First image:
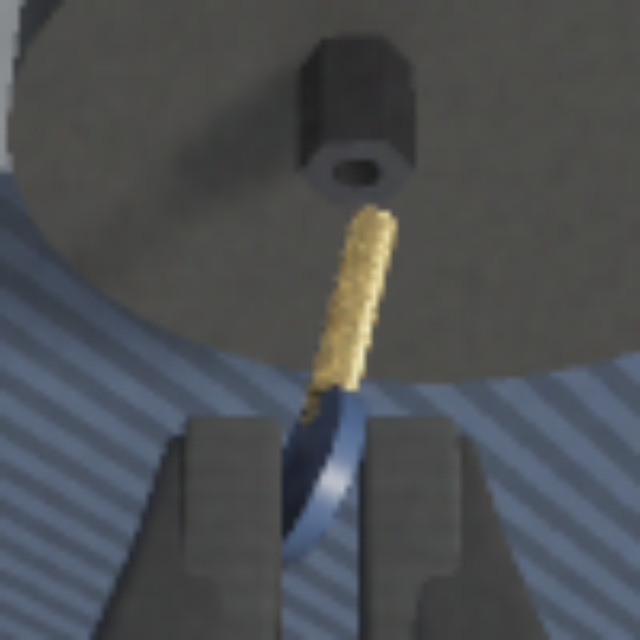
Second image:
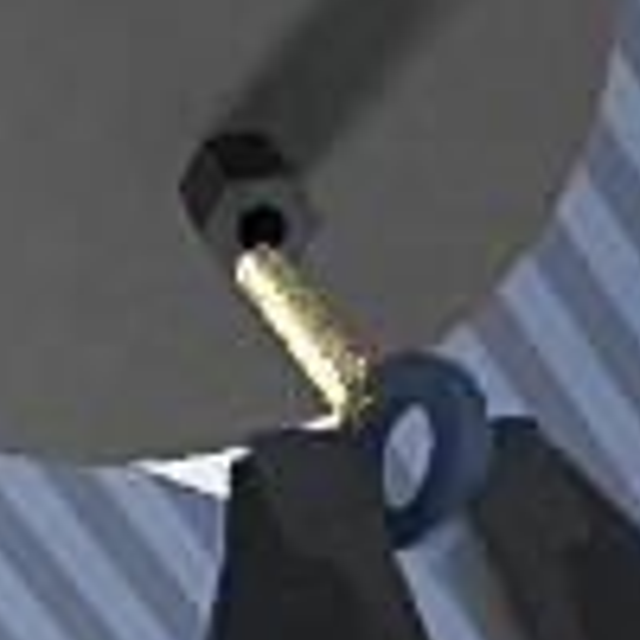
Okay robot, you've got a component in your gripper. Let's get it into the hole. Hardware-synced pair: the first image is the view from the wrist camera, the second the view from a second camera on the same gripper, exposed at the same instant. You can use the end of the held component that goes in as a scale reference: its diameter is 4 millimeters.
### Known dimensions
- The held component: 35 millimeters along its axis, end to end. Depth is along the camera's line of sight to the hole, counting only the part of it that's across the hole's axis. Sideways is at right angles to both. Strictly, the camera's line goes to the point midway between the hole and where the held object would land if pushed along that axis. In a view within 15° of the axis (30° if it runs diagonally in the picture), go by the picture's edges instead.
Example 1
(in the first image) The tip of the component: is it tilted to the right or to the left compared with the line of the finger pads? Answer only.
Right
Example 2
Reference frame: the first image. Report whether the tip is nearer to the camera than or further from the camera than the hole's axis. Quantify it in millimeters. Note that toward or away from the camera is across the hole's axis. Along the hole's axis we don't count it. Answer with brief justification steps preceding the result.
The first image: tip at (374,222), hole at (357,173)
The second image: tip at (258,266), hole at (261,229)
Let g be the gap along the axis, d the offset away from the first image's camera, and s the offset to the right in the first image
s ≈ 1.5 mm
In the first image it looks 4.3 mm out along the axis: 0.81 g + 0.58 d = 4.3
In the second image it looks 2.6 mm out along the axis: 0.4 g - 0.83 d - 0.39 s = 2.6
Solving: g = 6.0 mm, d = -1.0 mm
=> 1.0 mm nearer
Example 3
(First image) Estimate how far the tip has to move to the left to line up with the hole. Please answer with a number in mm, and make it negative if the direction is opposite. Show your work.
Tip at (374,222), hole at (357,173)
Gap along the axis ≈ 6.0 mm
Pushed straight in, it lands at (373,167)
Its miss has a component of 16.4 px to the right
Scale that way ≈ 11.24 px/mm
Offset = 16.4 / 11.24 = 1.5 mm
=> 1.5
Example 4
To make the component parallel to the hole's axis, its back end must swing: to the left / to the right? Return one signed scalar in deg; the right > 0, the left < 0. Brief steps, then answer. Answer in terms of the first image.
Tip at (374,222)
30 mm back along its center line: (303,501)
If it were straight, that would be at (378,536)
The difference has a component of 73.8 px to the left
At about 12.76 px/mm, that's 73.8 / 12.76 = 5.8 mm
Its back end leans asin(5.8 / 30) = 11° that way, so its tip points to the right
=> 11
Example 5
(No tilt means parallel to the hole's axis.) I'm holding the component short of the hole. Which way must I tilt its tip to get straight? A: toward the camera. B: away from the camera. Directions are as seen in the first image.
A
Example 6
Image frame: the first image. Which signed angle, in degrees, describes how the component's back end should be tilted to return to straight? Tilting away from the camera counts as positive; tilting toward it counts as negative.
+9°
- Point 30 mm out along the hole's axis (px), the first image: (359,474)
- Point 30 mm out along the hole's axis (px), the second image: (342,378)
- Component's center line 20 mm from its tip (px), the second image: (360,397)
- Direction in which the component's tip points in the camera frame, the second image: [-0.23, -0.44, 0.87]
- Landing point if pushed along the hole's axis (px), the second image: (244,240)
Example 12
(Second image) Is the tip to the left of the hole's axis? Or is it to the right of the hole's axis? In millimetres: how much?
1.7 mm left
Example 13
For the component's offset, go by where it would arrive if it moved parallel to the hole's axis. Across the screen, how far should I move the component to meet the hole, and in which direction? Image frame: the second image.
1.7 mm to the right
